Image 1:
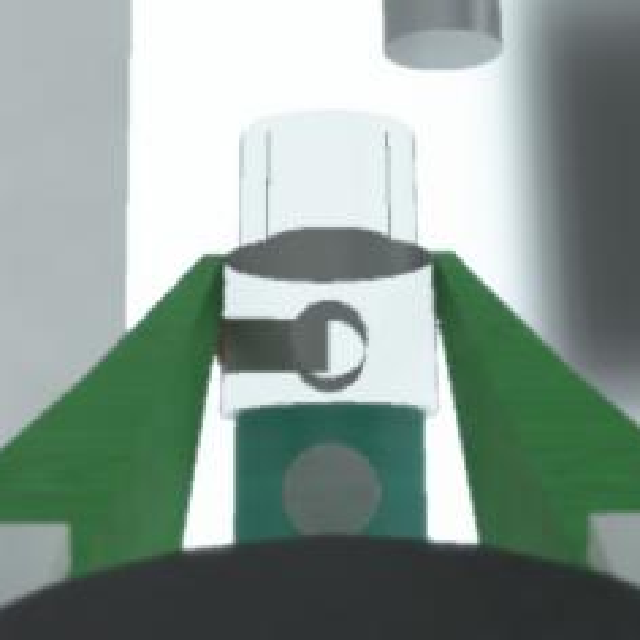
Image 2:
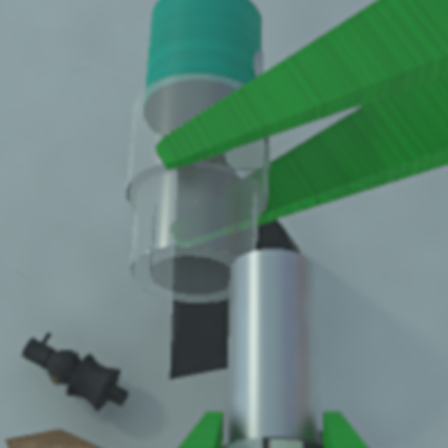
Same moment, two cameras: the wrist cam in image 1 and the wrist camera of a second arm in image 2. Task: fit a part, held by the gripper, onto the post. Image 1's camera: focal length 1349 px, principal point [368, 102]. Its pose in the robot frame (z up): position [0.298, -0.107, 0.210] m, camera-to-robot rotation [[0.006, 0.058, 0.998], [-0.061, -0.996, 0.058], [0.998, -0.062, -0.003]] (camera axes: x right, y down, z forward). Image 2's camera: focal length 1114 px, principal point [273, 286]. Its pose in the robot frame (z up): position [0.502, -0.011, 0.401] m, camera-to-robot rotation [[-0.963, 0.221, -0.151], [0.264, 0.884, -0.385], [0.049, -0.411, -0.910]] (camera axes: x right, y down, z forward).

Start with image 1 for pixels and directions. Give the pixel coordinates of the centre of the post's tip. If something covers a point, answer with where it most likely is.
[442, 51]
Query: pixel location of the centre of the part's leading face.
[327, 136]
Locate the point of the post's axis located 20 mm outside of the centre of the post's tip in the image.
[447, 202]
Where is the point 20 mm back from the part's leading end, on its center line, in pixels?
[328, 279]
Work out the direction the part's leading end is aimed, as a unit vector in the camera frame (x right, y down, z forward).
[-0.02, -0.94, 0.34]
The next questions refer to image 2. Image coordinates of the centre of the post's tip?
[273, 270]
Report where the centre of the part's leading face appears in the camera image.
[192, 275]
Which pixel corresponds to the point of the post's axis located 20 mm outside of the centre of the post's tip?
[273, 175]
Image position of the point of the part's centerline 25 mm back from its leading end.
[198, 167]
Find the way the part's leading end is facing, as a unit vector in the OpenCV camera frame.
[-0.02, 0.89, -0.45]
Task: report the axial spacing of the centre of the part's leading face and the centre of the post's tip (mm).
6.5
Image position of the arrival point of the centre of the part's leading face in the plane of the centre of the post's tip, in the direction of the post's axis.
[191, 306]
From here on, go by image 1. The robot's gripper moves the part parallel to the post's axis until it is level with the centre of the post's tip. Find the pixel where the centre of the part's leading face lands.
[327, 92]
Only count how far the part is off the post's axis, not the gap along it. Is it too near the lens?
No
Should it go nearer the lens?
Yes
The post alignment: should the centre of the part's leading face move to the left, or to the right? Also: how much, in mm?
15.5 mm right
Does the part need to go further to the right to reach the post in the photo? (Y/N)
Y
